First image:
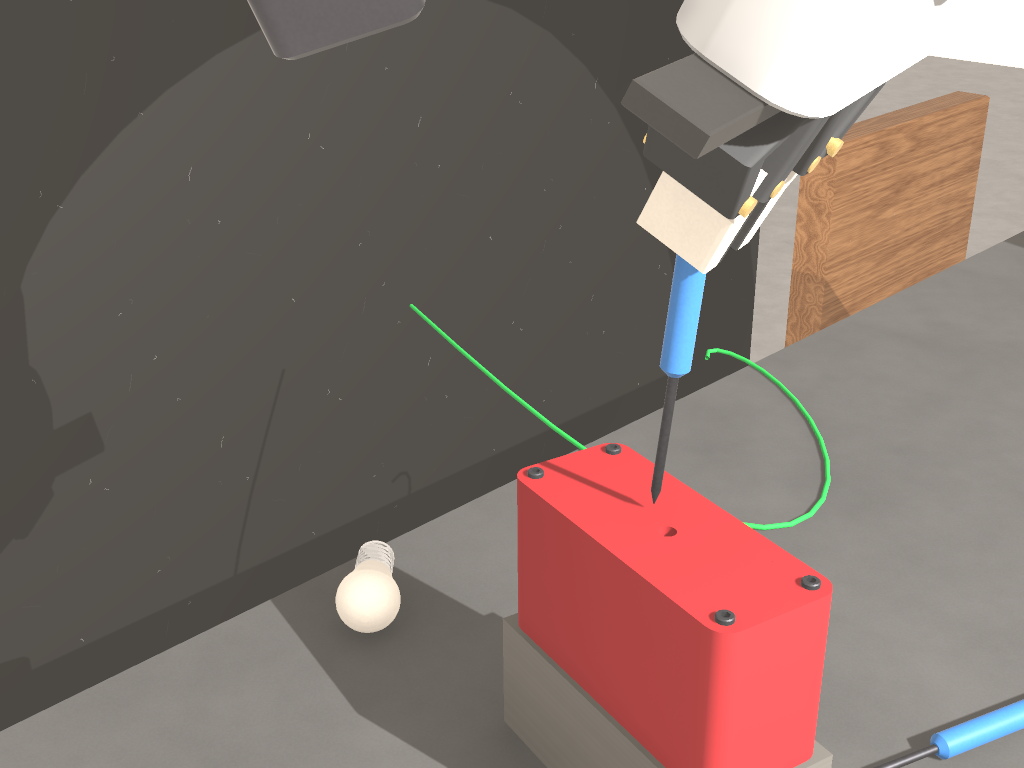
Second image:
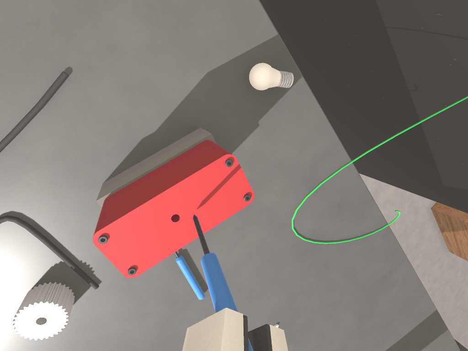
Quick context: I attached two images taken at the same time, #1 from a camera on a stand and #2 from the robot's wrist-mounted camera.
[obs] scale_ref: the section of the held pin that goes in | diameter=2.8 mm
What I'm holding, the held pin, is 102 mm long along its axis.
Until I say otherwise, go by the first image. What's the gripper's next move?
Tilt the held pin's rear end 5 degrees to the left, pivoting on its tip. Shift the held pin 3.9 mm to the right and 10.2 mm toward the viewer. Then guide it straight in.
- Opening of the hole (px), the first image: [667, 531]
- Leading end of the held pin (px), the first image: [653, 503]
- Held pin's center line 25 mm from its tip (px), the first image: [666, 421]
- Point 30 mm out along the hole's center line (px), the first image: [672, 429]
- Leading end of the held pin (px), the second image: [194, 214]
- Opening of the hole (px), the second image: [175, 218]
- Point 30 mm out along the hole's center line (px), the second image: [183, 245]
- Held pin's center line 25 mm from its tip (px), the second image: [202, 239]
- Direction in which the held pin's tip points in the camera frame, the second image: [-0.31, -0.38, 0.87]
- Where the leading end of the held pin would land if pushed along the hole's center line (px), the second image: [193, 213]
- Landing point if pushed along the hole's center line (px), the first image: [653, 510]
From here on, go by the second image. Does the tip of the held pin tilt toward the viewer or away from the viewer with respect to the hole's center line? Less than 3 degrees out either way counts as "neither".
Toward
